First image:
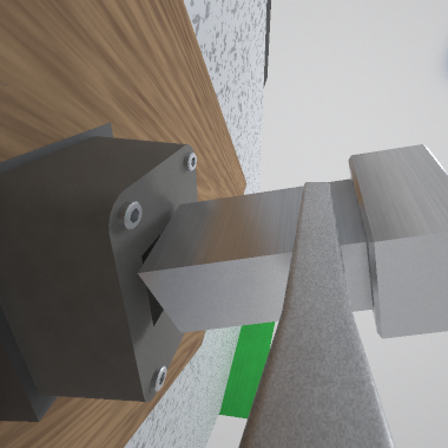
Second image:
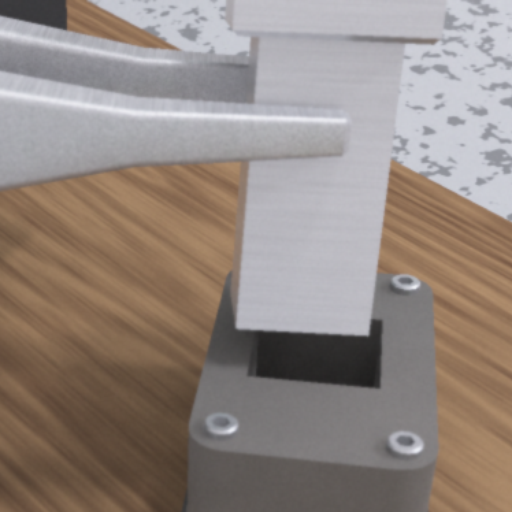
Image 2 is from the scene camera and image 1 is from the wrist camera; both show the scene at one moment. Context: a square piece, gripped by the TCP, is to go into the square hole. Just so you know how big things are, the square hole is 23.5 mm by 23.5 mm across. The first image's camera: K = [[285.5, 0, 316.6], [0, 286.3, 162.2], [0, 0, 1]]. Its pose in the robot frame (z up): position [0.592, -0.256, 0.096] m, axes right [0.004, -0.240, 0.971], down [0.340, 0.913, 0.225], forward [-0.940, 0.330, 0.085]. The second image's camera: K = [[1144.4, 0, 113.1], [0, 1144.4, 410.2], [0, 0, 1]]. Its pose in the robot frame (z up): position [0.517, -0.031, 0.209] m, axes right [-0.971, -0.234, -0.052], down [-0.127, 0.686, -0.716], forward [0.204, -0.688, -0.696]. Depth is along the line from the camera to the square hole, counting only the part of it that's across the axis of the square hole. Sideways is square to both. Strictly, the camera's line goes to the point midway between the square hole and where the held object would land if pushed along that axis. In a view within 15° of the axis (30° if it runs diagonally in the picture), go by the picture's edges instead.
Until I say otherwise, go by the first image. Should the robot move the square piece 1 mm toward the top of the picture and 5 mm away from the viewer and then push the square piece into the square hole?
No. Swing the square piece's tail end 11° toward the bottom of the picture and 10° away from the viewer, pivoting on its tip. Roll it 8° clockwise, as seen from its tail end. Then make that move, and slide it straight in.
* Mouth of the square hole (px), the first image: (170,261)
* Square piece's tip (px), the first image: (180,265)
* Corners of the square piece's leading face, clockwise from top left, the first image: (179,204), (208,260), (180,333), (137,273)
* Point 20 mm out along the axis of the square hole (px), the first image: (240,266)
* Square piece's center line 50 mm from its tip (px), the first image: (364,239)
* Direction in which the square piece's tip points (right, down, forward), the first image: [-0.99, 0.15, 0.06]
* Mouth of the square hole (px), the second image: (316,347)
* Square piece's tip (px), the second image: (295,313)
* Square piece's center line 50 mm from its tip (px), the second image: (324,29)
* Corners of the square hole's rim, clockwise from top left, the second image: (259,309), (382,319), (380,388), (246,376)
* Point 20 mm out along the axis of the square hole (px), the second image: (326,250)
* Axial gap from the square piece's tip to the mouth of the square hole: 5 mm
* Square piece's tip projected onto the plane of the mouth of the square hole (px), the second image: (293,336)
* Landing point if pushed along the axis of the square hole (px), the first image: (161,263)

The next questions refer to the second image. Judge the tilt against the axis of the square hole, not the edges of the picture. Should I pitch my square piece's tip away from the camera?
Yes.

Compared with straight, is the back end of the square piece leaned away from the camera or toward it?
Away from the camera
